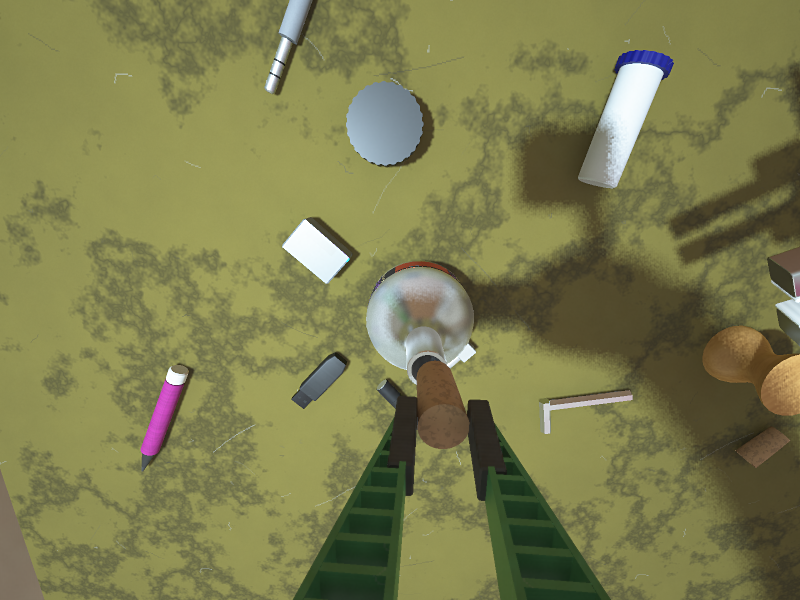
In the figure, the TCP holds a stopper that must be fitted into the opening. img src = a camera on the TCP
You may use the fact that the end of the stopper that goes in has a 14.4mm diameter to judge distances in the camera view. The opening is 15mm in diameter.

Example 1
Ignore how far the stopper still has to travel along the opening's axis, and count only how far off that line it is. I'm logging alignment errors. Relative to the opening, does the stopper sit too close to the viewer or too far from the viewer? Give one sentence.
It sits too close to the viewer.
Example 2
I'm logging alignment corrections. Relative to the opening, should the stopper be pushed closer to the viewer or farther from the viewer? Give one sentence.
It should be pushed farther from the viewer.
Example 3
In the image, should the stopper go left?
Yes
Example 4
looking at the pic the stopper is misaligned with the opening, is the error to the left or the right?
to the right
